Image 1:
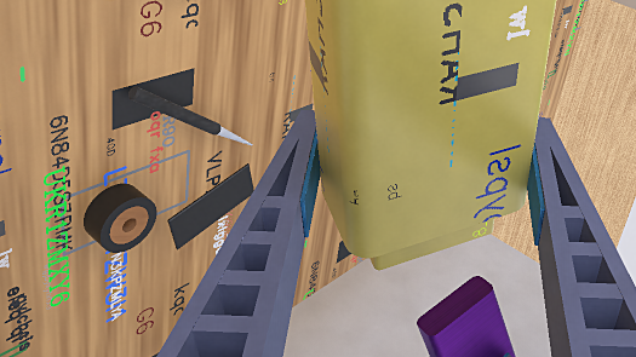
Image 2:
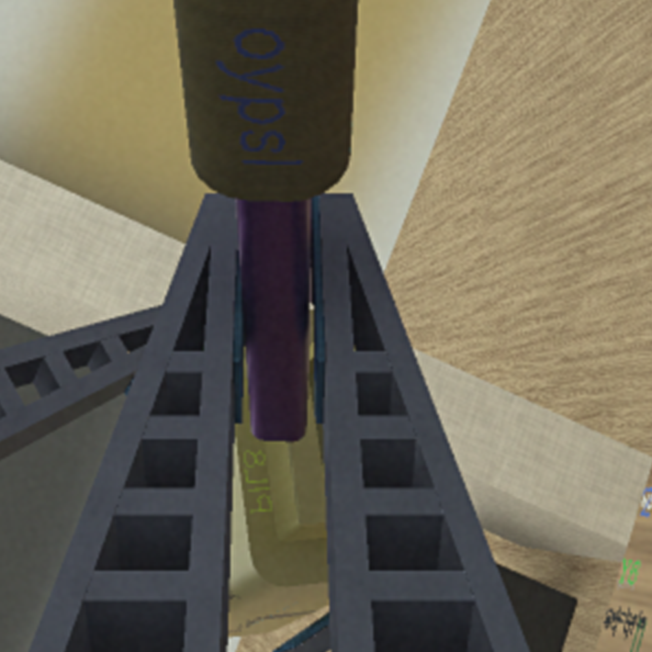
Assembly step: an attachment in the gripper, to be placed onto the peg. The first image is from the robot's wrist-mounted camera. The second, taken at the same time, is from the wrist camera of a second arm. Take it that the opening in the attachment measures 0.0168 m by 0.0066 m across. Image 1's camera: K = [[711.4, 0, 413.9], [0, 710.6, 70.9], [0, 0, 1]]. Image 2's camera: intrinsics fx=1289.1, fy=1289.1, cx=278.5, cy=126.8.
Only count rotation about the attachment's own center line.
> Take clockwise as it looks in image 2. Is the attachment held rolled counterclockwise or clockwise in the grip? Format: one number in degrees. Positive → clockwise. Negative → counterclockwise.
+25
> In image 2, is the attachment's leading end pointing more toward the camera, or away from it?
toward
